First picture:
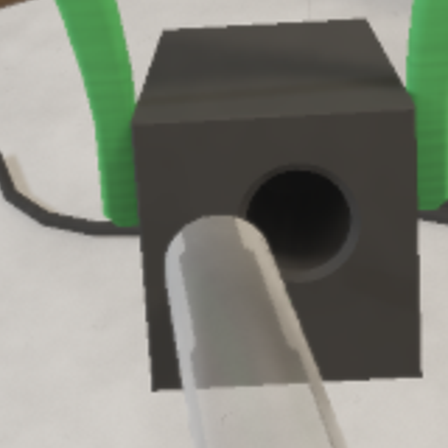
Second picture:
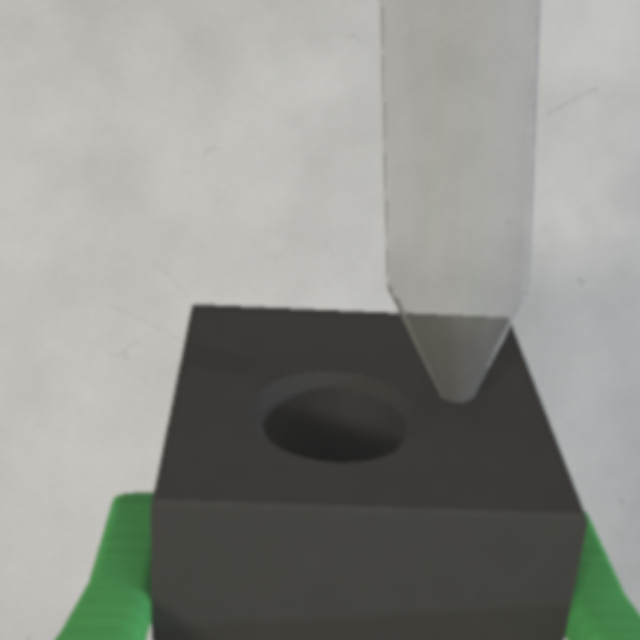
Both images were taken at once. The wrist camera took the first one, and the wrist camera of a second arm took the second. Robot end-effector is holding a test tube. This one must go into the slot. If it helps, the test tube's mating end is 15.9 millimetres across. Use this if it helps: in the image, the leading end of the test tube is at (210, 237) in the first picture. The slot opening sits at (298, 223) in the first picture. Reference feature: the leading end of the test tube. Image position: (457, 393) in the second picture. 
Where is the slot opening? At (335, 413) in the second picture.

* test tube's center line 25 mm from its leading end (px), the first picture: (225, 291)
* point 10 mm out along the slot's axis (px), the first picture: (301, 242)
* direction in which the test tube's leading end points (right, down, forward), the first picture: [-0.11, -0.28, 0.96]
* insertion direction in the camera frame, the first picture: [0.00, -0.27, 0.96]
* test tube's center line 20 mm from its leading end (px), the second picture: (458, 233)
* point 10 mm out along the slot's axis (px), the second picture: (340, 337)
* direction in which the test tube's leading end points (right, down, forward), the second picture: [0.04, 0.91, 0.41]
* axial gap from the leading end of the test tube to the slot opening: 3.0 mm
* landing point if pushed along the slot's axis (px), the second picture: (454, 415)
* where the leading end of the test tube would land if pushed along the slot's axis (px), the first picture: (211, 231)
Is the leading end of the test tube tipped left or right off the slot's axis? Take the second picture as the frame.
right
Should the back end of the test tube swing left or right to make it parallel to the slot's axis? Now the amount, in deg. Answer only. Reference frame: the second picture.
6° right
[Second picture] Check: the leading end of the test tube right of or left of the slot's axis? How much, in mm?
13.8 mm right
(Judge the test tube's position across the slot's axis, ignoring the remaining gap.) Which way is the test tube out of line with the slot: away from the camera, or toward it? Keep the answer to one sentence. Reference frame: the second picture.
It is out of line away from the camera.
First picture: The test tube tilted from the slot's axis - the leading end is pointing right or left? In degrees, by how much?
6° left
